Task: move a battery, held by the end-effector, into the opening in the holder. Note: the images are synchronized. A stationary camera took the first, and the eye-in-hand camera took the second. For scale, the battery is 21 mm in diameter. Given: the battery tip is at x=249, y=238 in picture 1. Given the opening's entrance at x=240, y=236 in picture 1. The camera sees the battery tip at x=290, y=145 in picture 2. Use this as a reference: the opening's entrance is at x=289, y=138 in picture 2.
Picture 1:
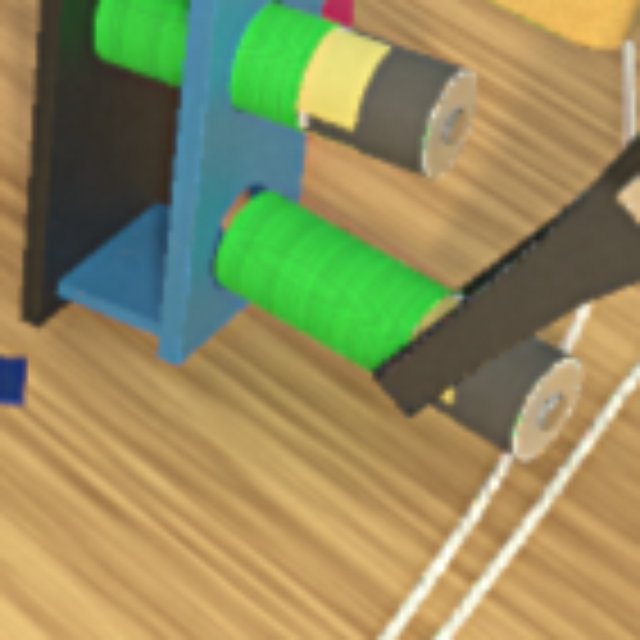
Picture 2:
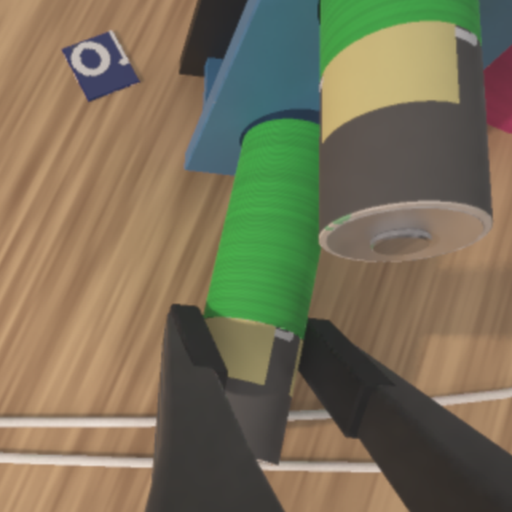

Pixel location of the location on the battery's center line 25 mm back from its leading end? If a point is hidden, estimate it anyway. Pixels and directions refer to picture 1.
x=351, y=297

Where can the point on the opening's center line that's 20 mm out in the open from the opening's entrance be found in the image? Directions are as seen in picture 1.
x=331, y=272

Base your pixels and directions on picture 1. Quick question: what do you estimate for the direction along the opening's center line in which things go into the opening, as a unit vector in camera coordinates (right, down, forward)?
[-0.82, -0.33, 0.48]

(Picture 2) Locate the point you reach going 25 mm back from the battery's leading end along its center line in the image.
x=268, y=248

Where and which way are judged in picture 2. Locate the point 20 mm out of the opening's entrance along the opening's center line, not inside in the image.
x=287, y=220

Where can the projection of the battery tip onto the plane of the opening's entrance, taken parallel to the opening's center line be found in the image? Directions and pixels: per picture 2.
x=290, y=138

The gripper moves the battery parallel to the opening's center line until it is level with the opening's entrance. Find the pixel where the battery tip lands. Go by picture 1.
x=241, y=235

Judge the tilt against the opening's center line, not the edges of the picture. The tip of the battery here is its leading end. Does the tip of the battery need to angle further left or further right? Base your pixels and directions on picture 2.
Further left
